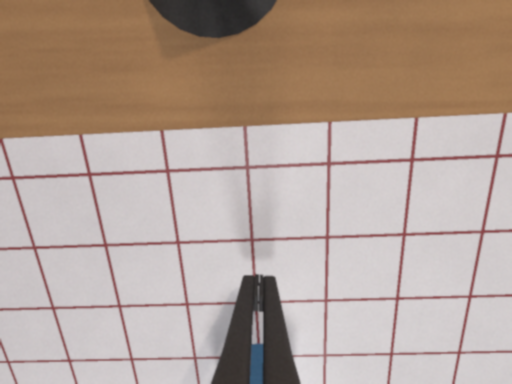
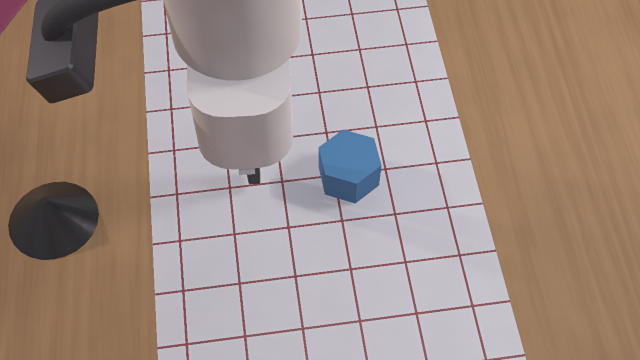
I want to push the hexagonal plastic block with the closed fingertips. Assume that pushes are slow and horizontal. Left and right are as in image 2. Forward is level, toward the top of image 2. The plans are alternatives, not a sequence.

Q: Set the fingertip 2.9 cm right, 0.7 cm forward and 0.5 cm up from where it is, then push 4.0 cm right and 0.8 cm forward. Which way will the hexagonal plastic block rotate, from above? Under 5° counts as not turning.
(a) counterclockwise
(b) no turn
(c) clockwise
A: c

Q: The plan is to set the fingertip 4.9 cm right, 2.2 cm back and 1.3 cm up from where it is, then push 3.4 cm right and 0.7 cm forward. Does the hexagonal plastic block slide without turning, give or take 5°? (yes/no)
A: no

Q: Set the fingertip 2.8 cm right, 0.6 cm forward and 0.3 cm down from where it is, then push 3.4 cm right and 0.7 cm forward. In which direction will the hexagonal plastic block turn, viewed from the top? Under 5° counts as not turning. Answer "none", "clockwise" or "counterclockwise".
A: clockwise

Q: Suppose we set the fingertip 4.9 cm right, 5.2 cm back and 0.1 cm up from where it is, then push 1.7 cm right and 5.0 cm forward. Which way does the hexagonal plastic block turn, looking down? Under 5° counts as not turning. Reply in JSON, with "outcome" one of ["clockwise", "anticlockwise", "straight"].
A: {"outcome": "straight"}

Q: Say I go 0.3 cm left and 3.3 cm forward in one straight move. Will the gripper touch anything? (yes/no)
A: no

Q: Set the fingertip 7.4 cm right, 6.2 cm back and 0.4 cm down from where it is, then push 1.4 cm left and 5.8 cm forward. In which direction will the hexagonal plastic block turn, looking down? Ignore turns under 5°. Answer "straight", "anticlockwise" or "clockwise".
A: clockwise

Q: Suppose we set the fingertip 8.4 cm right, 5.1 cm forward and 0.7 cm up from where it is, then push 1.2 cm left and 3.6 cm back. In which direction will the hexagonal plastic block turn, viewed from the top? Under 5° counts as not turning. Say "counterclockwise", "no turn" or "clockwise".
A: no turn

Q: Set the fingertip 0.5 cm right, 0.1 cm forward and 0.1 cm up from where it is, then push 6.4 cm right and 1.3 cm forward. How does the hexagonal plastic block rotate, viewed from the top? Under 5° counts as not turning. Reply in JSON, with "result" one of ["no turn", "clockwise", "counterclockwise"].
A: {"result": "clockwise"}

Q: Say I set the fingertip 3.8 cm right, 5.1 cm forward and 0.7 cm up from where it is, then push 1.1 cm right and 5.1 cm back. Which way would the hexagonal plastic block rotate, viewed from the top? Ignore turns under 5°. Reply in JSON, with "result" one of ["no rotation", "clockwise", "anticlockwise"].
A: {"result": "anticlockwise"}

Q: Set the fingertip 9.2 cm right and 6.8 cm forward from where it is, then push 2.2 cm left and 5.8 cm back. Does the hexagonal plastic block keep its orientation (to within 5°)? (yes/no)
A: yes

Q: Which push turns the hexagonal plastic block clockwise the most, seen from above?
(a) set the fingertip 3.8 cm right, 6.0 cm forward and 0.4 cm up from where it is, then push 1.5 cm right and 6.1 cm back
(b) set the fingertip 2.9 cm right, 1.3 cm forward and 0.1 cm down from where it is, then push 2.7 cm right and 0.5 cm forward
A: (b)
